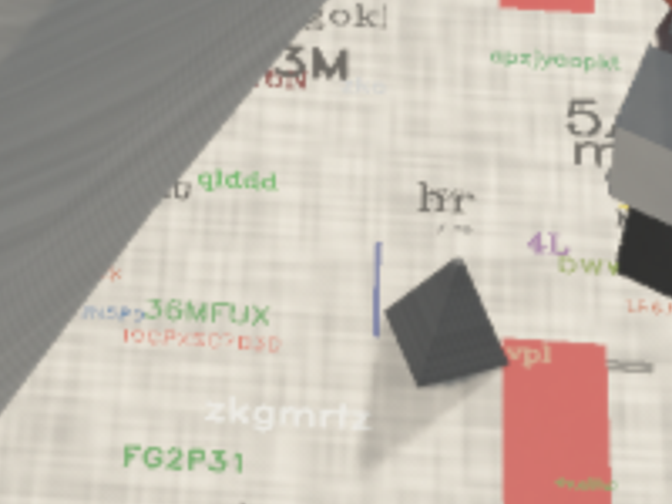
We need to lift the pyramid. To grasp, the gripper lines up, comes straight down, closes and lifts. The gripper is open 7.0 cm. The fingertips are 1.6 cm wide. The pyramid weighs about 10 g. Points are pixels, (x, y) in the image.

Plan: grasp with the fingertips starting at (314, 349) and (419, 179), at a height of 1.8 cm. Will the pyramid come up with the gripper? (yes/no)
no
